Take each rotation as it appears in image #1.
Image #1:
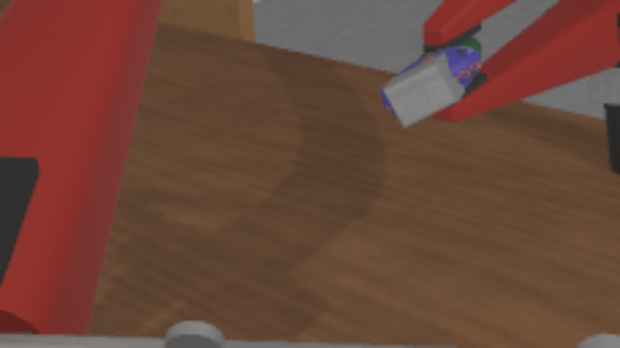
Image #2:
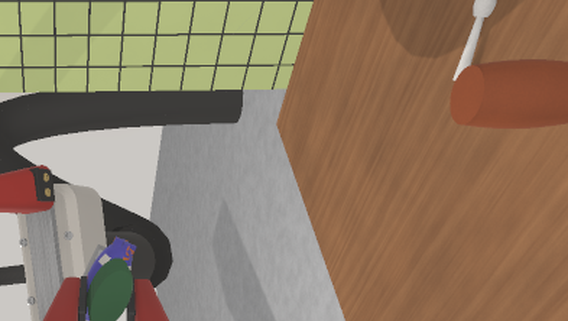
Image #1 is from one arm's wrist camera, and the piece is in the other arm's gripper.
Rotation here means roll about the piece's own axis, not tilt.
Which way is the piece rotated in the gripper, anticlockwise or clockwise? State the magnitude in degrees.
Anticlockwise, 25°
